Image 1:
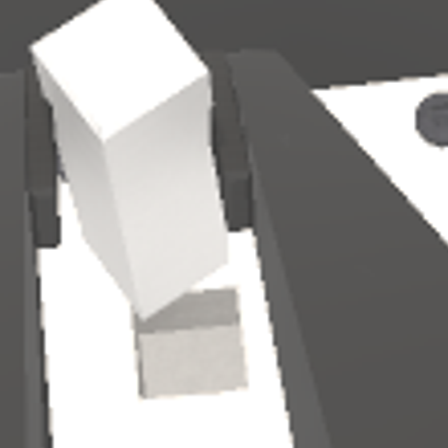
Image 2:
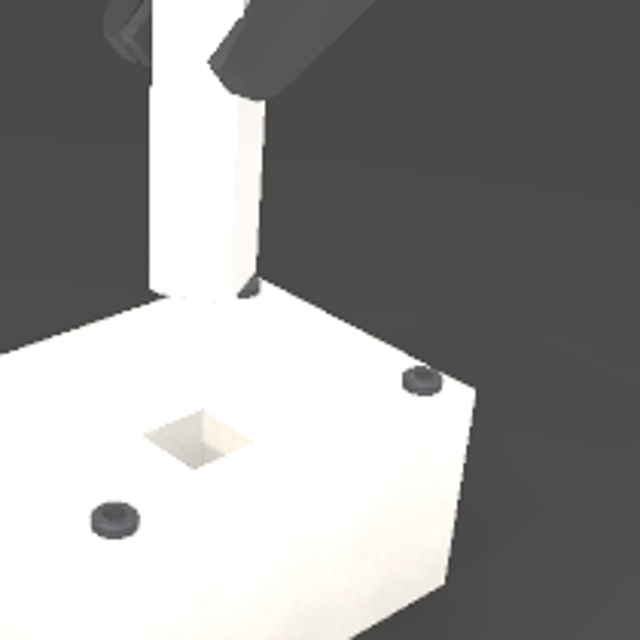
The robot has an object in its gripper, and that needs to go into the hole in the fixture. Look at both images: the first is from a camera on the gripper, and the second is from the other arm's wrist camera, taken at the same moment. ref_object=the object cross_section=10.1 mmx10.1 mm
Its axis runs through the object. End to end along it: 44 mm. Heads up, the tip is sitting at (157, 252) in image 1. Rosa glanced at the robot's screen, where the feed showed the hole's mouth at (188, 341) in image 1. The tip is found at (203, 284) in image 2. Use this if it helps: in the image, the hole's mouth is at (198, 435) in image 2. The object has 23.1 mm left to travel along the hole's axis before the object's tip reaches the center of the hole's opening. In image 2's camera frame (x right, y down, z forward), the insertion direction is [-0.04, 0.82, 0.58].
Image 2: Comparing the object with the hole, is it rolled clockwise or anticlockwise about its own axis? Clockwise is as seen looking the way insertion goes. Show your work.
Across its tip, its midline runs from (170, 278) to (237, 291)
Matched to the hole, that would run from (180, 272) to (227, 297)
So it's rolled about 29° anticlockwise
Answer: Anticlockwise
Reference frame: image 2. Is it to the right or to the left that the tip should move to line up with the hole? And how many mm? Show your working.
Tip at (203, 284), hole at (198, 435)
Gap along the axis ≈ 23.1 mm
Pushed straight in, it lands at (198, 443)
Its miss has a component of 0.3 px to the right
Scale that way ≈ 7.5 px/mm
Offset = 0.3 / 7.5 = 0.0 mm
Answer: 0.0 mm
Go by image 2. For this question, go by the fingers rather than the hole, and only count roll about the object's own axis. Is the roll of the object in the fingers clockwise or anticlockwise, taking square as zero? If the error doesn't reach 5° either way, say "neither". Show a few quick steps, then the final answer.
Across its tip, its midline runs from (170, 278) to (237, 291)
Square in the fingers, that would run from (180, 272) to (227, 297)
So it's rolled about 29° anticlockwise
Answer: Anticlockwise
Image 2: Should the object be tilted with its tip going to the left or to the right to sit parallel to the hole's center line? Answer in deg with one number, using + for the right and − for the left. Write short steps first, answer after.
Tip at (203, 284)
30 mm back along its center line: (211, 37)
If it were straight, that would be at (211, 37)
The difference has a component of 0.0 px to the left
At about 9.05 px/mm, that's 0.0 / 9.05 = 0.0 mm
Its top leans asin(0.0 / 30) = 0° that way
Answer: 0
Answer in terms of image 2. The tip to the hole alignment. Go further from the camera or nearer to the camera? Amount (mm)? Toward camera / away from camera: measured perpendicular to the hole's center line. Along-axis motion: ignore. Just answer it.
2.0 mm further
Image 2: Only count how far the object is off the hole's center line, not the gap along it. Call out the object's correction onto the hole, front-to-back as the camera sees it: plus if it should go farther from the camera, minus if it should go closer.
+2.0 mm
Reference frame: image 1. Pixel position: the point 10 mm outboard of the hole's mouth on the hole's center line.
(182, 309)
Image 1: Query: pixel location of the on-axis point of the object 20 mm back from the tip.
(141, 172)
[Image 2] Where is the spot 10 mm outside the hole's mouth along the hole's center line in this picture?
(200, 370)
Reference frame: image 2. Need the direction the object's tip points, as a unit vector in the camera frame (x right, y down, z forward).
[-0.04, 0.82, 0.58]
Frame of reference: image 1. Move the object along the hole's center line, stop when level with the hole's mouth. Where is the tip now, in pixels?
(172, 331)
